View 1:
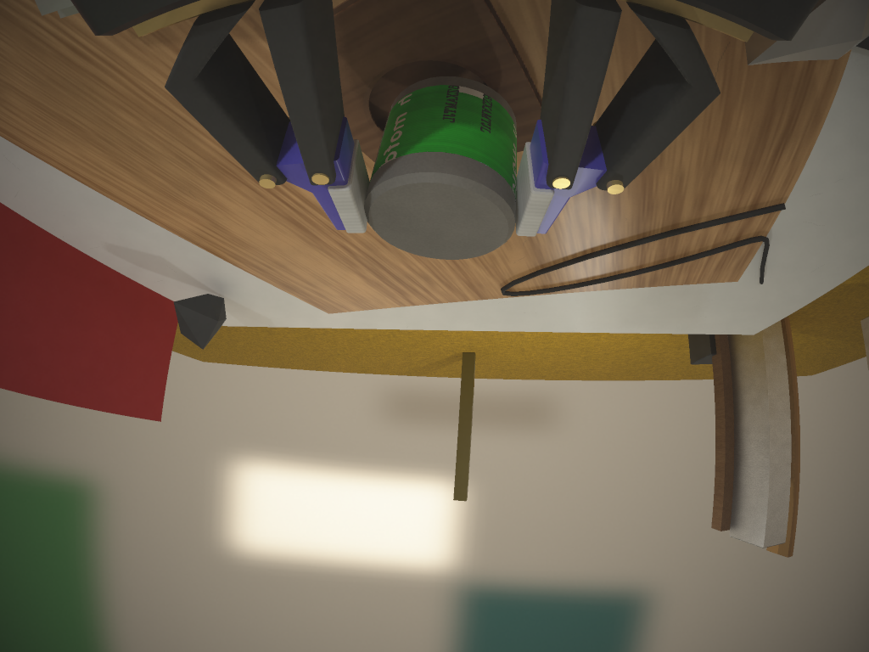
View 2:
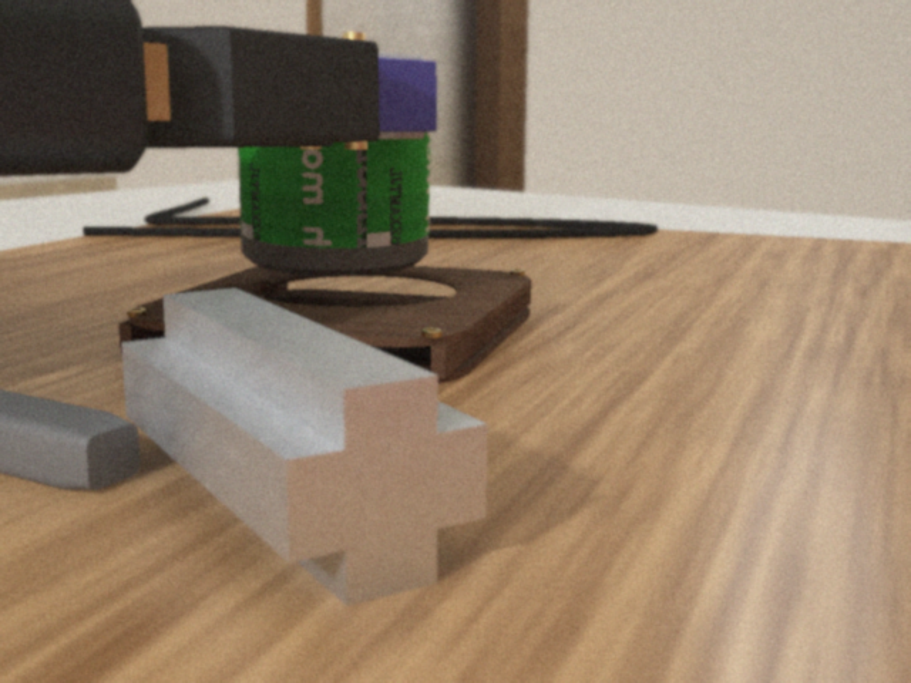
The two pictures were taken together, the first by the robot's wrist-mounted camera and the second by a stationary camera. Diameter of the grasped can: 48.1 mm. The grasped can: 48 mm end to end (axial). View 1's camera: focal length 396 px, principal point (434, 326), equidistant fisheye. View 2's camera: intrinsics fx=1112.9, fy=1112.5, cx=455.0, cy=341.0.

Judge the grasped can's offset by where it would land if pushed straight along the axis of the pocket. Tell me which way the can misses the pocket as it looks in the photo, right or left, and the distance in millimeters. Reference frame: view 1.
Right, 8.3 millimeters
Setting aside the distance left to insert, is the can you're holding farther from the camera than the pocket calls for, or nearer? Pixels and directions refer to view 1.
Nearer
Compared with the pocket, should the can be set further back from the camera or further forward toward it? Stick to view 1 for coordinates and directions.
Further back
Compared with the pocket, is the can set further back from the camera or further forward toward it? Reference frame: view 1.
Further forward
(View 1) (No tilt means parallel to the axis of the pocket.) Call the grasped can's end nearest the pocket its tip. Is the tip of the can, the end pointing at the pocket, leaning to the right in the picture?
Yes
